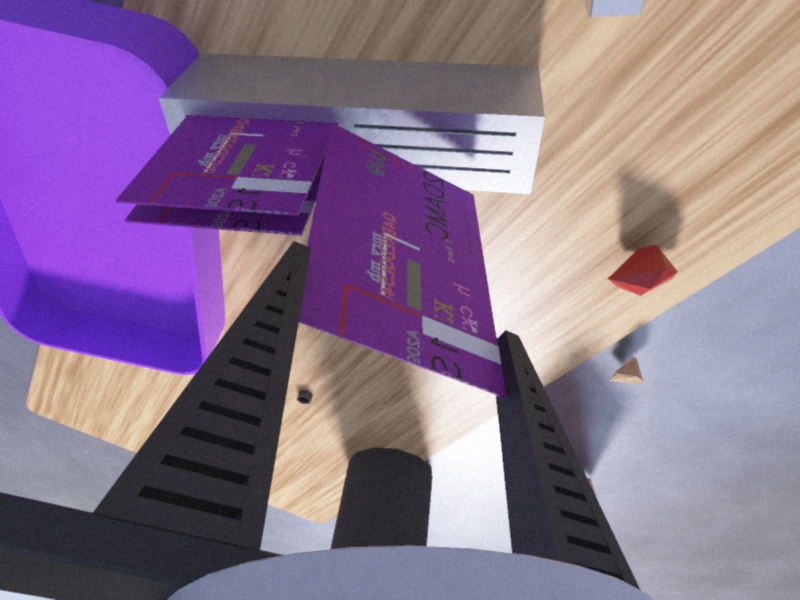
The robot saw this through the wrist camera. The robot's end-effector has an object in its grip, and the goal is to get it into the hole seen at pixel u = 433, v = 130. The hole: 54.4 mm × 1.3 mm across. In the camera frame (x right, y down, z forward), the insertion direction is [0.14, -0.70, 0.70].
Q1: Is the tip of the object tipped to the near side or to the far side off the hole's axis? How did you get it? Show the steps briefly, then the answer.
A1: Tip at (405, 160)
50 mm back along its center line: (406, 257)
If it were straight, that would be at (383, 258)
The difference has a component of 4.9 px to the near side
At about 2.81 px/mm, that's 4.9 / 2.81 = 1.7 mm
Its back end leans asin(1.7 / 50) = 2° that way, so its tip points to the far side
Answer: far side
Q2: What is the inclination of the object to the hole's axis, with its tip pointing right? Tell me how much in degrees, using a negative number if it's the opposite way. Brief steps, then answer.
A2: Tip at (405, 160)
50 mm back along its center line: (406, 257)
If it were straight, that would be at (383, 258)
The difference has a component of 21.8 px right
At about 3.73 px/mm, that's 21.8 / 3.73 = 5.8 mm
Its back end leans asin(5.8 / 50) = 7° that way, so its tip points left
Answer: -7
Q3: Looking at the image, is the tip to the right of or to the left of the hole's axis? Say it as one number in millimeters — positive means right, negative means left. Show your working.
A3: Tip at (405, 160), hole at (433, 130)
Gap along the axis ≈ 9.9 mm
Pushed straight in, it lands at (409, 145)
Its miss has a component of 20.9 px left
Scale that way ≈ 2.94 px/mm
Offset = 20.9 / 2.94 = 7.1 mm
Answer: -7.1
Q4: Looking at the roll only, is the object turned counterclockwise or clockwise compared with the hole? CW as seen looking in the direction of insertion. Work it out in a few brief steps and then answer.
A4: Across its tip, its midline runs from (335, 125) to (469, 193)
Matched to the hole, that would run from (328, 161) to (483, 160)
So it's rolled about 30° clockwise
Answer: clockwise
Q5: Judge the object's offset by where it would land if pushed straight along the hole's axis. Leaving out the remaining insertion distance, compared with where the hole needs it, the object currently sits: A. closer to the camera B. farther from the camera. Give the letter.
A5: B
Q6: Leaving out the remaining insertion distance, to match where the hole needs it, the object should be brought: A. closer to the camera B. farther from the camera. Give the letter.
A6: A
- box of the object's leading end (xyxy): [335, 124, 470, 194]
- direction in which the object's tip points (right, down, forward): [0.02, -0.69, 0.72]
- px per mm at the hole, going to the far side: 2.8
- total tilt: 7°
